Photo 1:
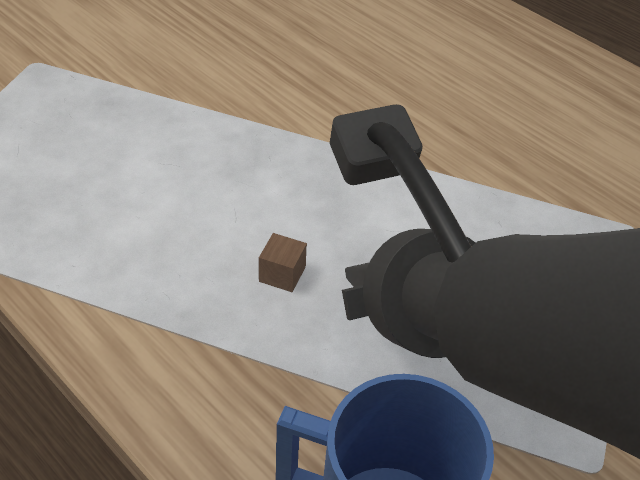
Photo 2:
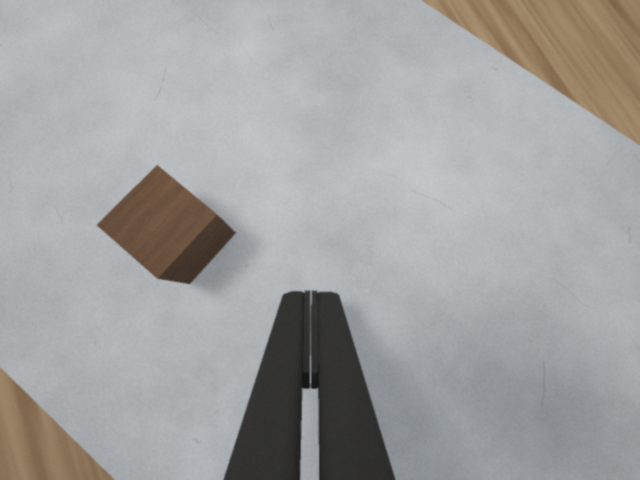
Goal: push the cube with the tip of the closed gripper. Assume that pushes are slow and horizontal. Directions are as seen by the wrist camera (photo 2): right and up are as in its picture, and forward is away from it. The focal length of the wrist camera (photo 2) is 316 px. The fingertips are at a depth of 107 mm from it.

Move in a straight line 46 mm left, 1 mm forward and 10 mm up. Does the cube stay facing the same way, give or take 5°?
No.
